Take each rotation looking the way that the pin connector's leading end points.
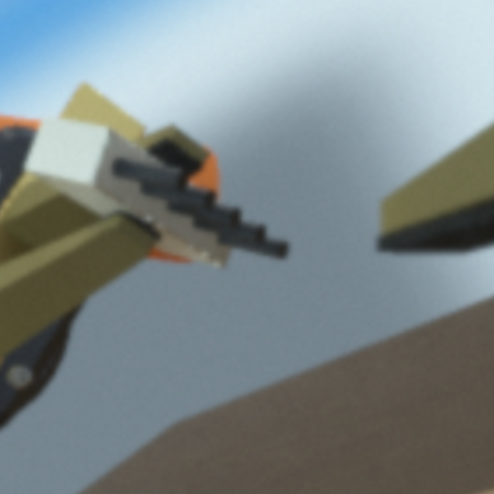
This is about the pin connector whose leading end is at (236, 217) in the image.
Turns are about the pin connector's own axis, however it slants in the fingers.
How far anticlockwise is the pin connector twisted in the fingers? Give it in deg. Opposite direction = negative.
-16
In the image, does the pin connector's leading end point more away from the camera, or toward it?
Toward
